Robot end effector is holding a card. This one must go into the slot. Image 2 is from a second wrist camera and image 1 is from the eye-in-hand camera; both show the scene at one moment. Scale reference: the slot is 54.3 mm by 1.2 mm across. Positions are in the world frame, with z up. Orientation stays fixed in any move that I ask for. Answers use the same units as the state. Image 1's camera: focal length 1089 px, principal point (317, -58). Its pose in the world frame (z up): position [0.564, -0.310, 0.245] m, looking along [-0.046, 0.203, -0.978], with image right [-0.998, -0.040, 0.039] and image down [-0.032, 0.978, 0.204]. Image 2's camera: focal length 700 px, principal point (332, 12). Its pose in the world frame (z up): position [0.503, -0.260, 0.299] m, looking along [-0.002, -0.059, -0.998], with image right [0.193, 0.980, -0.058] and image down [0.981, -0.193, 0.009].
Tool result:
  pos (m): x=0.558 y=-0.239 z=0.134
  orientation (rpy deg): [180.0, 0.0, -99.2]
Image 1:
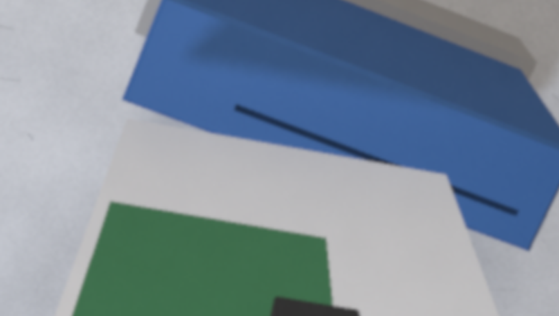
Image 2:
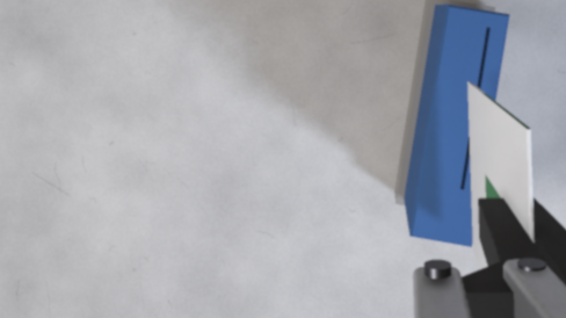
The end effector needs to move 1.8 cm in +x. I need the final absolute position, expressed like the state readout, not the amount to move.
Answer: x=0.576 y=-0.239 z=0.134
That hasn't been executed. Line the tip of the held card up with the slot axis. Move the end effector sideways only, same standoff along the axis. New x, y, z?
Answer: x=0.542 y=-0.233 z=0.134
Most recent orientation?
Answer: [180.0, 0.0, -99.2]
